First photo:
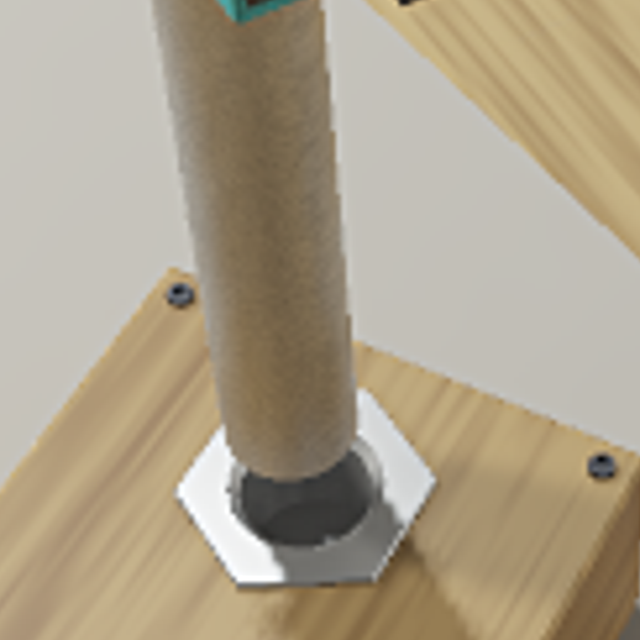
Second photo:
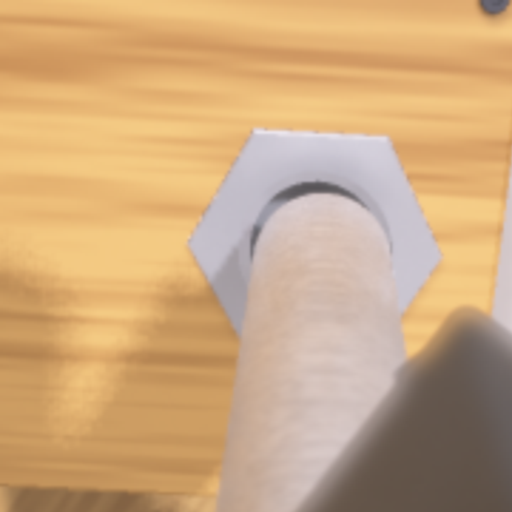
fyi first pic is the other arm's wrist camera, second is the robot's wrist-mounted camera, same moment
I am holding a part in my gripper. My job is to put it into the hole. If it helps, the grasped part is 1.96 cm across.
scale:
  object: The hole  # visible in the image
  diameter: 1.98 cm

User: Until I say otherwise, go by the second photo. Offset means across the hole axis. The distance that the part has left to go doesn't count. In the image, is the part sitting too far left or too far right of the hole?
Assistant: Right

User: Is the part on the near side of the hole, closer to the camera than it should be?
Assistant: Yes

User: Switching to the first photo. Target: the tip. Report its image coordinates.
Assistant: (290, 423)

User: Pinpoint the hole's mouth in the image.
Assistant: (305, 484)

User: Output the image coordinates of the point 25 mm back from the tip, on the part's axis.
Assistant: (277, 315)

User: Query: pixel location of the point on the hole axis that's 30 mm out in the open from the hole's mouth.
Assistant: (290, 360)

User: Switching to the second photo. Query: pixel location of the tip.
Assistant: (322, 264)

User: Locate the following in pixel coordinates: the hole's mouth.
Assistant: (315, 251)

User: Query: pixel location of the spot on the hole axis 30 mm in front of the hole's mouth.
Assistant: (314, 316)

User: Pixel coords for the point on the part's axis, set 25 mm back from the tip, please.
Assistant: (322, 322)

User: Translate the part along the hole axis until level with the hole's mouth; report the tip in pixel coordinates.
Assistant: (321, 239)

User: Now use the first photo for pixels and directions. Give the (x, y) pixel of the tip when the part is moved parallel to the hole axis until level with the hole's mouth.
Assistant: (297, 474)
